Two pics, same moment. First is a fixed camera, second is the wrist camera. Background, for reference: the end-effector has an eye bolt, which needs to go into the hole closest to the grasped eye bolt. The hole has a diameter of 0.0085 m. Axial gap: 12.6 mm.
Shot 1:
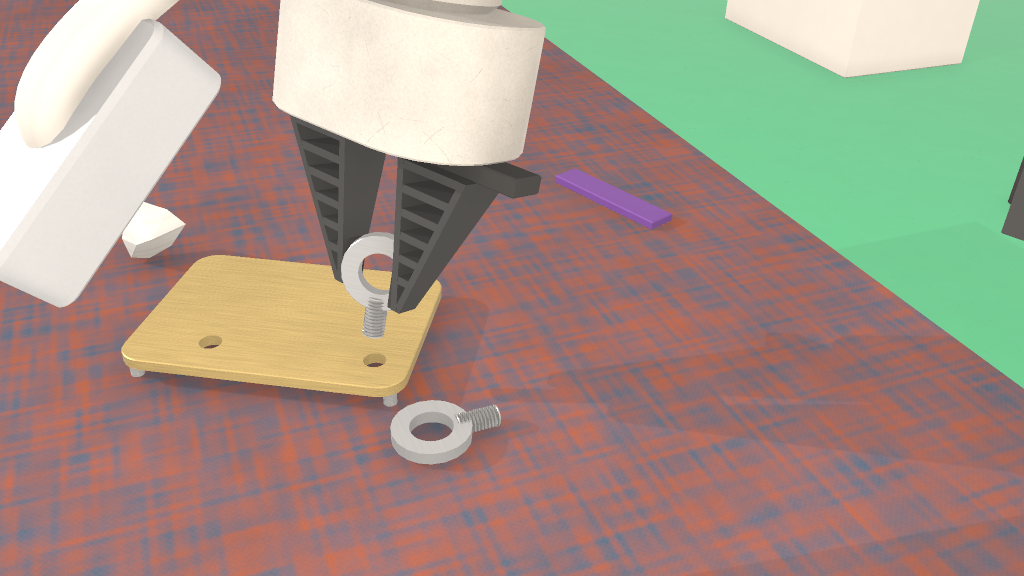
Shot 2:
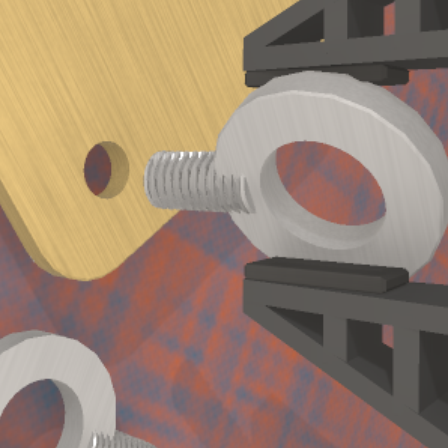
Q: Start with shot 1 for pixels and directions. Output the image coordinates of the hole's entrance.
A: (374, 360)
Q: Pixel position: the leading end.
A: (373, 334)
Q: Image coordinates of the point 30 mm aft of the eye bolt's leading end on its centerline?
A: (383, 256)
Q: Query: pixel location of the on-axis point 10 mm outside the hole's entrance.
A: (373, 337)
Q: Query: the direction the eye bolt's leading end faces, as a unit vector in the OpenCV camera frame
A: [-0.18, 0.91, 0.37]
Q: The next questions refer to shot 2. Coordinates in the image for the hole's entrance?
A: (107, 169)
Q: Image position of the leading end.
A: (159, 179)
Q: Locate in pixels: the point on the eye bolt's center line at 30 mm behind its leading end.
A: (375, 186)
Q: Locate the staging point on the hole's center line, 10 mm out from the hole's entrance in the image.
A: (151, 171)
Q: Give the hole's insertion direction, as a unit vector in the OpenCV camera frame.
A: [-0.65, 0.00, 0.76]
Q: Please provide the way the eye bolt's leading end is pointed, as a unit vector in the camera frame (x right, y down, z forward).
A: [-0.80, -0.01, 0.59]
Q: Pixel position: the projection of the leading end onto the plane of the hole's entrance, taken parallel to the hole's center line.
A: (102, 177)
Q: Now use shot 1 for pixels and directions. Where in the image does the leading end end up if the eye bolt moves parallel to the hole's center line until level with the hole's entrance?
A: (374, 362)
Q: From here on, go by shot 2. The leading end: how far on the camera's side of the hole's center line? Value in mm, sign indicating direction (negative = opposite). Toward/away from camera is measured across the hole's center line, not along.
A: 1
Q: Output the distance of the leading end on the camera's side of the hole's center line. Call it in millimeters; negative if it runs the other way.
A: 1
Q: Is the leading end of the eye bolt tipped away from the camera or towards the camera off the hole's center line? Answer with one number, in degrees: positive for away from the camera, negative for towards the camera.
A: -13.1
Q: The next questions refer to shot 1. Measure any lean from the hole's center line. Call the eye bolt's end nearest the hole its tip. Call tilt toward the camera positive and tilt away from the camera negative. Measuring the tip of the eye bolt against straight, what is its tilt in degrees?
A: +8.3°
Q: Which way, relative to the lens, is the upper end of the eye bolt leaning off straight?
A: Away from the lens
